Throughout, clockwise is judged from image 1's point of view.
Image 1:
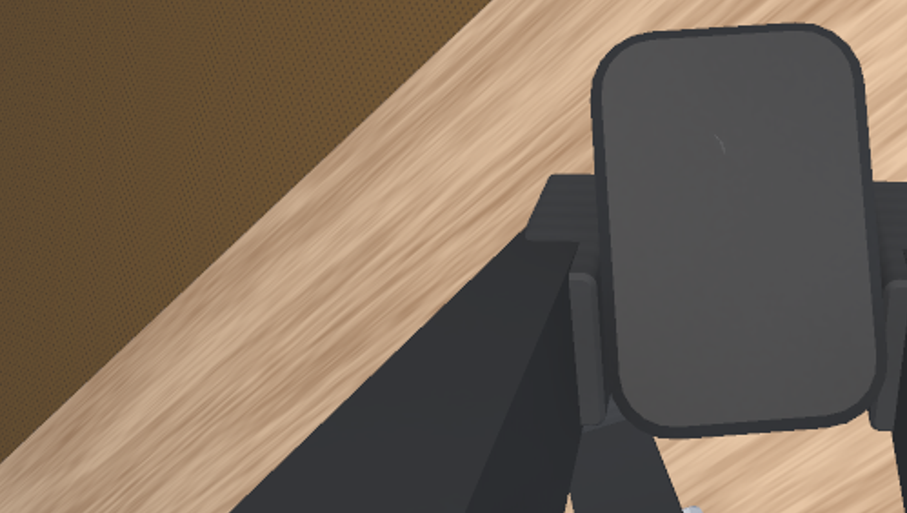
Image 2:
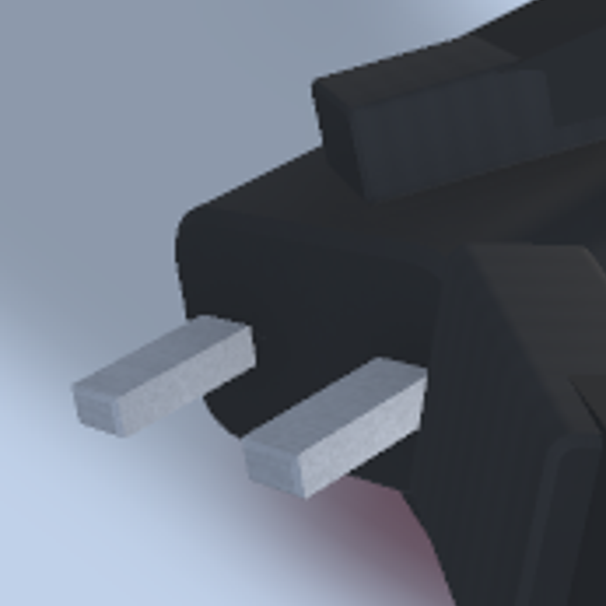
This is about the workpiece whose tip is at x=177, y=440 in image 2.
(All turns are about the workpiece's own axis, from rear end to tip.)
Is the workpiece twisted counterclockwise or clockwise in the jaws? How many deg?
5° counterclockwise
